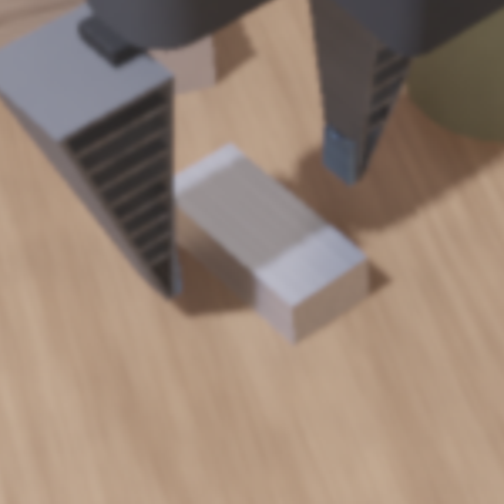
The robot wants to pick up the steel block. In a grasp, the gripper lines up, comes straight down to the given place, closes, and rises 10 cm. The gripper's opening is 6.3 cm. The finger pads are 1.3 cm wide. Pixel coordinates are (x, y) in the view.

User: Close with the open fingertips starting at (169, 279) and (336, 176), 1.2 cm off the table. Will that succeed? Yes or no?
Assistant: Yes
